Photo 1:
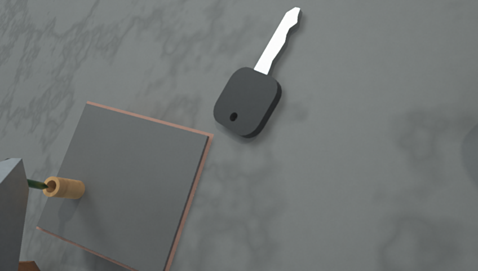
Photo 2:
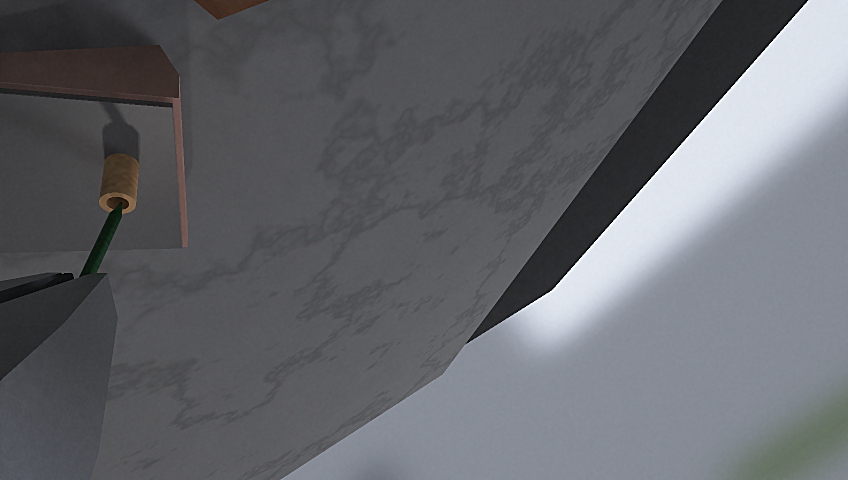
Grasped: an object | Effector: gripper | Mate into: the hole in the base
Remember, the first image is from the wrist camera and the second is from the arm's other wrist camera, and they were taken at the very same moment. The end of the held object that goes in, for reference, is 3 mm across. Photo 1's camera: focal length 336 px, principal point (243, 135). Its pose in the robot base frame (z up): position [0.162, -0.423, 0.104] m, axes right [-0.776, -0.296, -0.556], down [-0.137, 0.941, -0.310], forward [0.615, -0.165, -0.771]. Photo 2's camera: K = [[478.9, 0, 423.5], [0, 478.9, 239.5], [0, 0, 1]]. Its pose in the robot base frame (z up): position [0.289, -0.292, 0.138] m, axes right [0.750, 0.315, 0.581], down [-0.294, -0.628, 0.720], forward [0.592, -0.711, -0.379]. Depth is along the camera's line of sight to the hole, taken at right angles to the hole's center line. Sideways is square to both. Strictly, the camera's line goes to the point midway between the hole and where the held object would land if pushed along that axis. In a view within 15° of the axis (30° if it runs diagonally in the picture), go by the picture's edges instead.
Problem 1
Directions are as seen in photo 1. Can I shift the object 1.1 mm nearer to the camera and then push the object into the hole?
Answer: Not yet. Swing the object's tail end 3 deg toward the bottom of the picture and 15 deg further from the camera, pivoting on its tip. Then make that move, and guide it straight in.
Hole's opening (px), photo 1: (51, 186)
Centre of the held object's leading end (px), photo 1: (48, 187)
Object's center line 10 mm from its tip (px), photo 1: (34, 184)
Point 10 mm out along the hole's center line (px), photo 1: (30, 183)
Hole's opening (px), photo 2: (117, 203)
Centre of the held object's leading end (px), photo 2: (121, 202)
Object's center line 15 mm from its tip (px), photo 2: (100, 248)
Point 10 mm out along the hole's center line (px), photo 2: (114, 232)
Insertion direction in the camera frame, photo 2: [-0.28, -0.78, 0.56]
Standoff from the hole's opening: 0.2 mm
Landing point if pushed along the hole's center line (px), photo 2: (121, 201)
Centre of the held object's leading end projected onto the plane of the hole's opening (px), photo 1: (48, 187)

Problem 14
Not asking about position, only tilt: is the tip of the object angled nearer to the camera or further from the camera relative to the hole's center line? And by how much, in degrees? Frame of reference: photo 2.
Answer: Nearer, 8 deg

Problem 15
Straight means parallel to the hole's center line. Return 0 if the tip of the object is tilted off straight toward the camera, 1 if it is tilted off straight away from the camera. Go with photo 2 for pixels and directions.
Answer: 0
